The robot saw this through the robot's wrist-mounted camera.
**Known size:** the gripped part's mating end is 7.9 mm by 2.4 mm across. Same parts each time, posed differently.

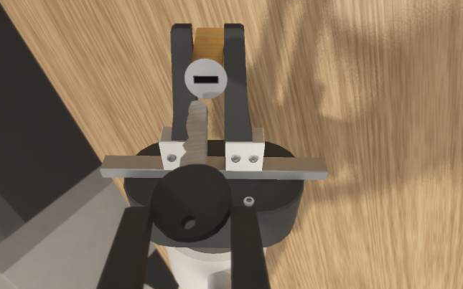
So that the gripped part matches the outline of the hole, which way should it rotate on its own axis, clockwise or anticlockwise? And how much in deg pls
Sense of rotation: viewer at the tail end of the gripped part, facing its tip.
11° clockwise

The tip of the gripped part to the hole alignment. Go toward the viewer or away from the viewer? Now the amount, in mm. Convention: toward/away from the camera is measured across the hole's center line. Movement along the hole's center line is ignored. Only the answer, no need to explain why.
6.3 mm toward
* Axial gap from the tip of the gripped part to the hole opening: 4.5 mm

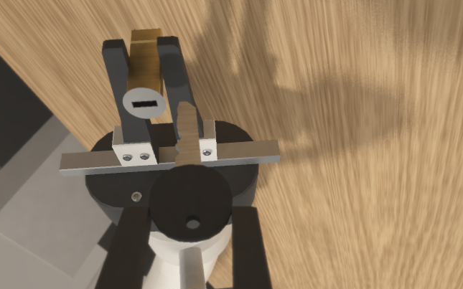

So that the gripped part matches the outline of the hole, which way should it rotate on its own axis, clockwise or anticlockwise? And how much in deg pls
3° anticlockwise
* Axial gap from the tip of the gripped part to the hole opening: 0.2 mm

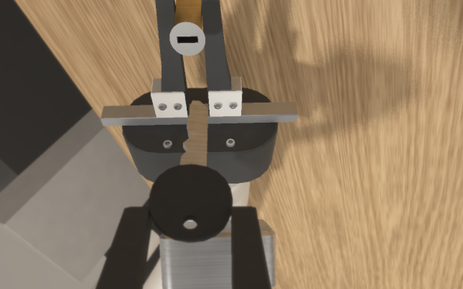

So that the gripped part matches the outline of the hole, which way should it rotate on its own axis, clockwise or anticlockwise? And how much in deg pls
6° anticlockwise

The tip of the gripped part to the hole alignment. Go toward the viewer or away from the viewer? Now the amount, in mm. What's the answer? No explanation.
1.7 mm away
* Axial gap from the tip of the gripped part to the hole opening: 36.4 mm

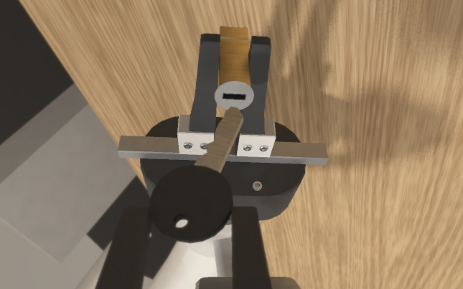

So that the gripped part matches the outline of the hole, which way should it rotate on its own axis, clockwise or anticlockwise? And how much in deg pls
9° clockwise

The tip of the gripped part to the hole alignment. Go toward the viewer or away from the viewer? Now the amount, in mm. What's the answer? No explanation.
3.8 mm away
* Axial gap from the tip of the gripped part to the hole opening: 9.6 mm

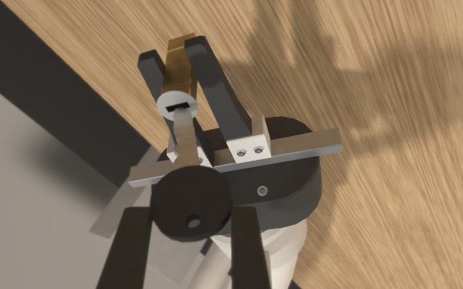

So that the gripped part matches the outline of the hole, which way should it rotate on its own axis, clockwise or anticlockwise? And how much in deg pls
11° anticlockwise

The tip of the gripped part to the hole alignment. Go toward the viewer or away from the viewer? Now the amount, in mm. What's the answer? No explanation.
1.2 mm toward
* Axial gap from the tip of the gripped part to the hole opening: 0.4 mm

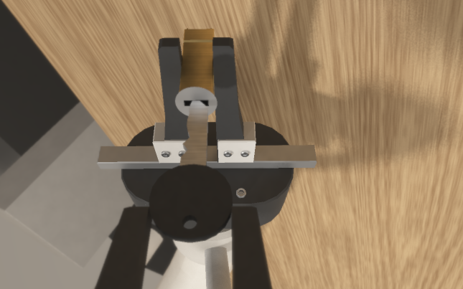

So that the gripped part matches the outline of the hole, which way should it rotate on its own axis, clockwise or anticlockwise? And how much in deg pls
0°

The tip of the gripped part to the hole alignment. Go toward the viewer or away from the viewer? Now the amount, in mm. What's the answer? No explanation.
0.0 mm
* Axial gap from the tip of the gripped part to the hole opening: 0.2 mm

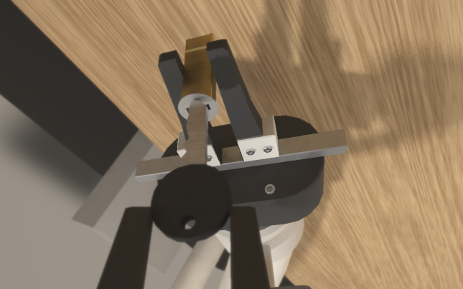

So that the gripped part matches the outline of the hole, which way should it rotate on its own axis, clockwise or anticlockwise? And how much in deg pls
1° anticlockwise

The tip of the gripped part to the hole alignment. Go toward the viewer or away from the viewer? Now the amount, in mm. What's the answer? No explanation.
3.6 mm away
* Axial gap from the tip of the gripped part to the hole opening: 1.1 mm

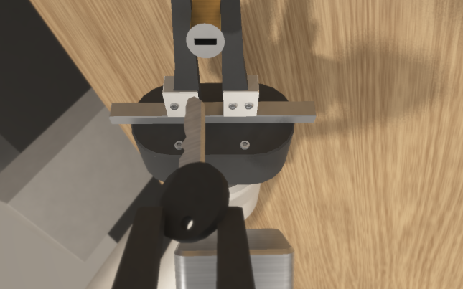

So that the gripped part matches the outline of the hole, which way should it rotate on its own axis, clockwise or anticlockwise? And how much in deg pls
29° clockwise

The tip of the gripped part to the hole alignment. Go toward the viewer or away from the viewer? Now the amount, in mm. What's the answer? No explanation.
0.9 mm toward
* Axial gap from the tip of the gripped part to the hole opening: 27.3 mm
